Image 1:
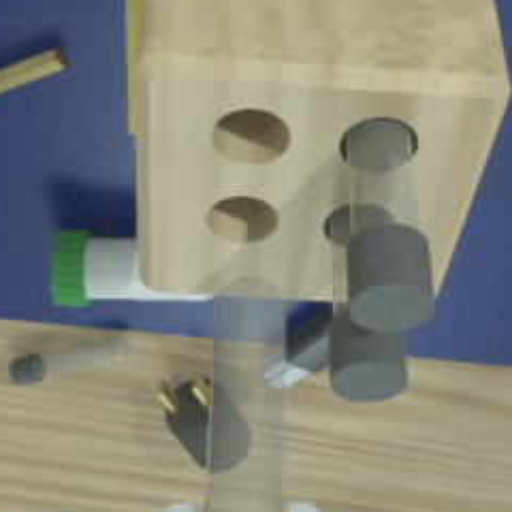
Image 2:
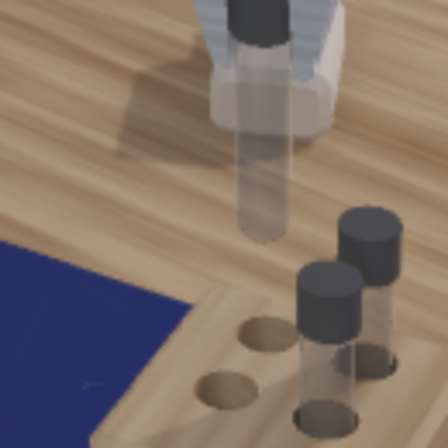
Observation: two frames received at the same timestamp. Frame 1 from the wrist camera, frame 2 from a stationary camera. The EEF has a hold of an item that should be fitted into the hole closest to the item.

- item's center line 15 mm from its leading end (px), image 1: (247, 394)
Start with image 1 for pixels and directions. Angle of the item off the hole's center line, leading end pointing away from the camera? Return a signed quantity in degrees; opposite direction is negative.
-1
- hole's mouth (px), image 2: (268, 334)
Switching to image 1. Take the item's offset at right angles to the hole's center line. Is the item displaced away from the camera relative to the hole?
Yes
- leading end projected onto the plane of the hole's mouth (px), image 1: (252, 158)
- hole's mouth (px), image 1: (250, 137)
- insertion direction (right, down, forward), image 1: [0.01, -0.80, 0.59]
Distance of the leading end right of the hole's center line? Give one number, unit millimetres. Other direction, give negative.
0
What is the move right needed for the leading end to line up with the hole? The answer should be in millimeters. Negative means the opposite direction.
0
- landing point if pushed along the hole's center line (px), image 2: (261, 347)
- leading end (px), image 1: (250, 284)
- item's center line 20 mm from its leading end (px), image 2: (263, 127)
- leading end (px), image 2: (263, 238)
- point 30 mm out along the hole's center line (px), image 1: (247, 334)
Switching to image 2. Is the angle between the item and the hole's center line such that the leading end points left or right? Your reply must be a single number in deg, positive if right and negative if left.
1
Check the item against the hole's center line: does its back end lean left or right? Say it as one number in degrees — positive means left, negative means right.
1
